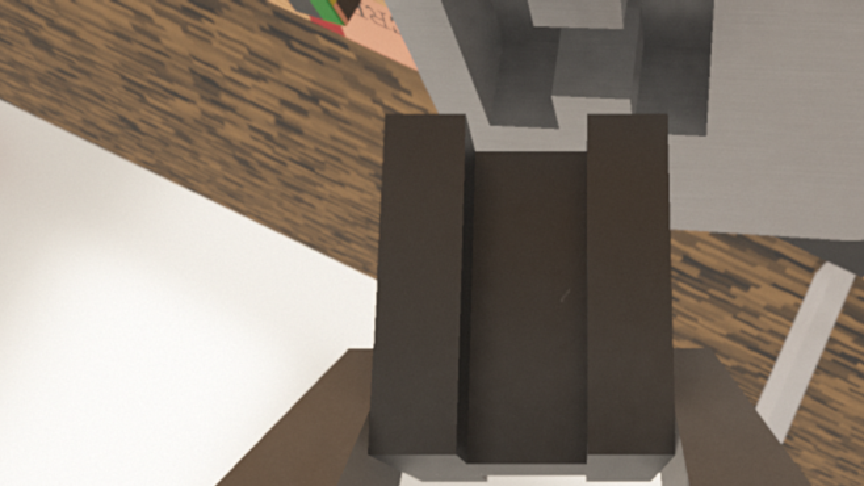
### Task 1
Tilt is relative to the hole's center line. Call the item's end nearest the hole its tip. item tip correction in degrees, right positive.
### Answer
7

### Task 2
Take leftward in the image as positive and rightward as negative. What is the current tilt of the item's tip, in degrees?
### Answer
7°

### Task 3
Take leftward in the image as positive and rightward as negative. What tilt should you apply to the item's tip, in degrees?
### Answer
-7°

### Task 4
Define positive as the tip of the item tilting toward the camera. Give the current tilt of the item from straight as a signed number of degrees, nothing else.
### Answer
2

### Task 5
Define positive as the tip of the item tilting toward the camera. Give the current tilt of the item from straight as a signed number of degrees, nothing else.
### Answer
2

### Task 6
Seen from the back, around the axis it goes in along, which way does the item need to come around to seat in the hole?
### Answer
Counterclockwise

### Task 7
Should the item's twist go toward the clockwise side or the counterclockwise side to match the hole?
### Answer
counterclockwise

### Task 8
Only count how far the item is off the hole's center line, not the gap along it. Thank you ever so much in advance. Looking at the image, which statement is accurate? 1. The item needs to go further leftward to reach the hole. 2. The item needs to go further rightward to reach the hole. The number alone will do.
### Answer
2

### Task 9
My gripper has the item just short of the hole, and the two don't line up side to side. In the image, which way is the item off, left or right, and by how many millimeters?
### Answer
Left, 5 mm

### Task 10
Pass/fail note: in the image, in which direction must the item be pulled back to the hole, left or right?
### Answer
Right
